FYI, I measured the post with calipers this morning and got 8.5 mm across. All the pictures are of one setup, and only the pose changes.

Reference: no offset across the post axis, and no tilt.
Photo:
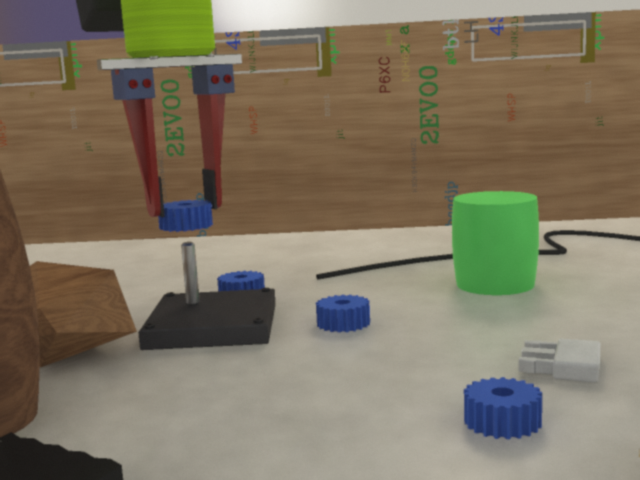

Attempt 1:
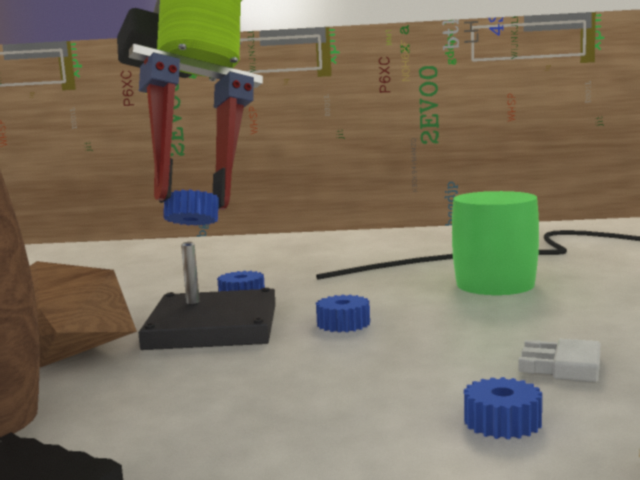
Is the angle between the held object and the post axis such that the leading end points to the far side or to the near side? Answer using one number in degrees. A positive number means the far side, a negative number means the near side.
-24
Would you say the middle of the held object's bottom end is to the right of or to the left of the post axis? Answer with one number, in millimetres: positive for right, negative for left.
3.1
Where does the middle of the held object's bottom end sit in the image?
[190, 219]
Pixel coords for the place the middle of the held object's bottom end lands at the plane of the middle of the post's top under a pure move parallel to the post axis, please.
[192, 244]
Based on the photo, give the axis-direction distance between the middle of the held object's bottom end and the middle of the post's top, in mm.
15.9

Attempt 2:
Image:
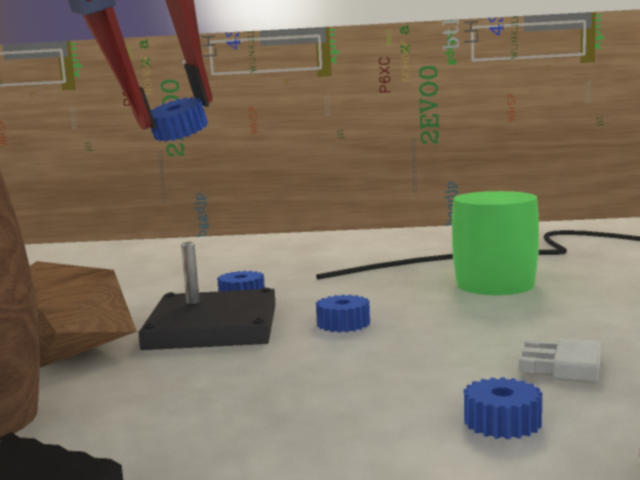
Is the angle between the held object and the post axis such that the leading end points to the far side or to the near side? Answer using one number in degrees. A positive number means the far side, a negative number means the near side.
14
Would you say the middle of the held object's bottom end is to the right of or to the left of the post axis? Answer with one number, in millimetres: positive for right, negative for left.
2.0
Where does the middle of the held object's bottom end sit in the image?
[181, 130]
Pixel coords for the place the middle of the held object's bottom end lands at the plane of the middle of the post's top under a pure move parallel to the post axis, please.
[191, 246]
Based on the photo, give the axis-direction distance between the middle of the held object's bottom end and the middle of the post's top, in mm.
69.9
